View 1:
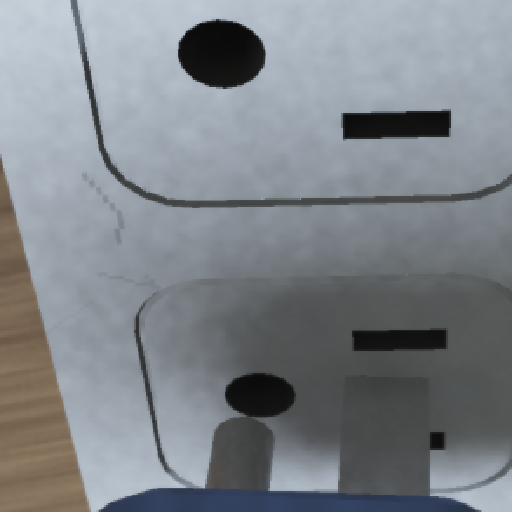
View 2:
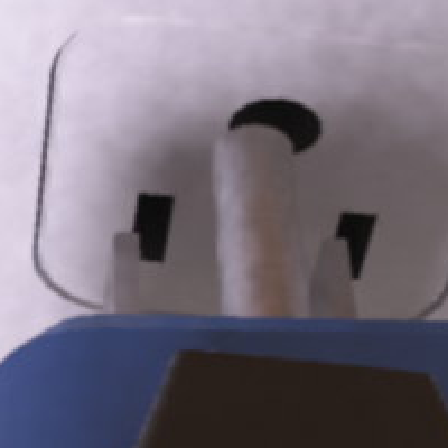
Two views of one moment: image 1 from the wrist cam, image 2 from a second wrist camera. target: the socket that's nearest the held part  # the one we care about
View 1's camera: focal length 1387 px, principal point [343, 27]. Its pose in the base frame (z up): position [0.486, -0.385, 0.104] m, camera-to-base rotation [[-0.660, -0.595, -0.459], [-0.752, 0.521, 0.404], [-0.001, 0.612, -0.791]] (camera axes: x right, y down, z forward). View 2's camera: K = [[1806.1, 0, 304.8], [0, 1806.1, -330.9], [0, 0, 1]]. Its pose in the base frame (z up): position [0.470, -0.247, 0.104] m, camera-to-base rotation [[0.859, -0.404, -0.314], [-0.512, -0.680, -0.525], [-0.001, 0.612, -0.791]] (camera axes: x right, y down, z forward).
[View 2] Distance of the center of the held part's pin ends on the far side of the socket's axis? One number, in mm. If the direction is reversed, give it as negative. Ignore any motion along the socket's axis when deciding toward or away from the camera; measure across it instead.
-1
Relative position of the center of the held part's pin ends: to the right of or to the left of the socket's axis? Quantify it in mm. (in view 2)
Left, 2 mm
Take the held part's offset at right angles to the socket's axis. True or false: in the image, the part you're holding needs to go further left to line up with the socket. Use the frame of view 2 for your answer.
False
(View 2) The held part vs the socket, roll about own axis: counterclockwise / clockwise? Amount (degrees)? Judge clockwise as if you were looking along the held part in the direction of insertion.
Clockwise, 1°
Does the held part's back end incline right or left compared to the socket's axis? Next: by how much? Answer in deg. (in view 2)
Right, 5°
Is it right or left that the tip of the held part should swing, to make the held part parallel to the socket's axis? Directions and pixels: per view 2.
Right
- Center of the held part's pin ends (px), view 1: [320, 435]
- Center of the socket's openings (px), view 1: [334, 394]
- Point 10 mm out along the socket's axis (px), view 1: [334, 506]
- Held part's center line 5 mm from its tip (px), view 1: [316, 488]
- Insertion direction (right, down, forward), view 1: [0.00, -0.61, 0.79]
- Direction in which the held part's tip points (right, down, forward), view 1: [0.05, -0.54, 0.84]
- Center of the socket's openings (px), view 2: [262, 188]
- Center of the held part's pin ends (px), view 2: [236, 210]
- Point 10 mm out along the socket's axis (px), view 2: [258, 334]
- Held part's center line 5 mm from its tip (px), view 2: [241, 282]
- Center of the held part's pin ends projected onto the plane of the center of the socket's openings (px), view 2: [237, 173]
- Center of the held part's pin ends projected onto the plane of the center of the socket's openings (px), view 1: [320, 407]
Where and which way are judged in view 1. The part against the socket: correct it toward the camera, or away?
toward the camera
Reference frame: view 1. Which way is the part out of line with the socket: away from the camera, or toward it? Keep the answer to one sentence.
It is out of line away from the camera.
